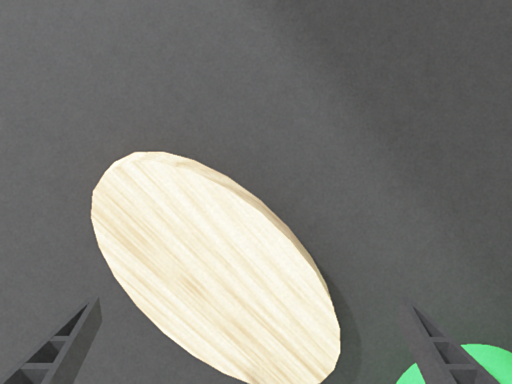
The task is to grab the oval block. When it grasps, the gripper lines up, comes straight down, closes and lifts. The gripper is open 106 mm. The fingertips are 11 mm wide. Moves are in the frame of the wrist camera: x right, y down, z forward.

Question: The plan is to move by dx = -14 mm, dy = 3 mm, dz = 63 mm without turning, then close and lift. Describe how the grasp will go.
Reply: It's held firmly, and lifts cleanly.

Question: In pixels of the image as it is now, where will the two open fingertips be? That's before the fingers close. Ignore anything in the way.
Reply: (117, 280) and (330, 281)

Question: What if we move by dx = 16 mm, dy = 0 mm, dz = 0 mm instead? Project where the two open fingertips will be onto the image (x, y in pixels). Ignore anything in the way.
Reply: (147, 308) and (445, 309)

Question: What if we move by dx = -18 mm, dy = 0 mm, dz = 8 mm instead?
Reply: (60, 303) and (344, 303)
